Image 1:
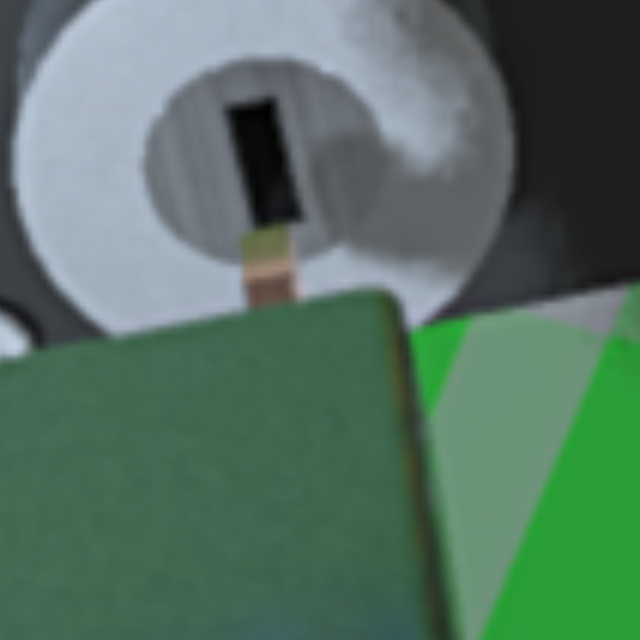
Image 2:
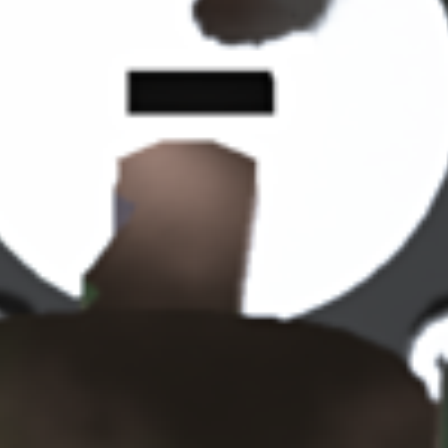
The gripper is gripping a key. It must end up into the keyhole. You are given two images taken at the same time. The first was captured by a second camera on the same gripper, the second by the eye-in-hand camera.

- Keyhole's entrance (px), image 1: (264, 163)
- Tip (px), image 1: (273, 256)
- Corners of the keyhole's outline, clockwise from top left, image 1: (222, 105), (275, 94), (305, 221), (253, 231)
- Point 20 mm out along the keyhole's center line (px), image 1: (282, 362)
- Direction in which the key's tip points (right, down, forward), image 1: [-0.03, -0.36, 0.93]
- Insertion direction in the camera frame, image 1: [-0.03, -0.36, 0.93]
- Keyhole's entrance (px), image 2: (200, 93)
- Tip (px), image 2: (188, 158)
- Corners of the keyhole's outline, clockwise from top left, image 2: (122, 66), (276, 66), (277, 118), (124, 118)
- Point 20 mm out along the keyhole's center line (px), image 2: (169, 236)
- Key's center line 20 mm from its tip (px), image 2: (154, 318)
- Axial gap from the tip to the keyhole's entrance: 0.97 cm
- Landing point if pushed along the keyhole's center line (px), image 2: (202, 92)
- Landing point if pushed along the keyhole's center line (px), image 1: (264, 165)
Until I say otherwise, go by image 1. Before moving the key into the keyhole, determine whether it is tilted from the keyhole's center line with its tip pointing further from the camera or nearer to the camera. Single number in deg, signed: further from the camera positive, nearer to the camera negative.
0
